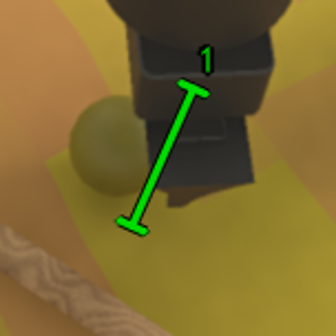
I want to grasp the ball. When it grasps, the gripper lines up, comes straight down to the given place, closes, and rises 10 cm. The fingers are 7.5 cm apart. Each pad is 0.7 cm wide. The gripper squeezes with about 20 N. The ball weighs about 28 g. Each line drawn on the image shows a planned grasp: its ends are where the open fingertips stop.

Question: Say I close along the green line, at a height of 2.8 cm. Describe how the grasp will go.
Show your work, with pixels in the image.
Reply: Open fingertips: (132, 226) and (193, 88)
Way in: clear.
The fingers overlap it by 0.8 cm from their tips.
They only catch its edge, so the first finger pushes it aside.
Answer: A finger catches its edge, and pushes it aside.
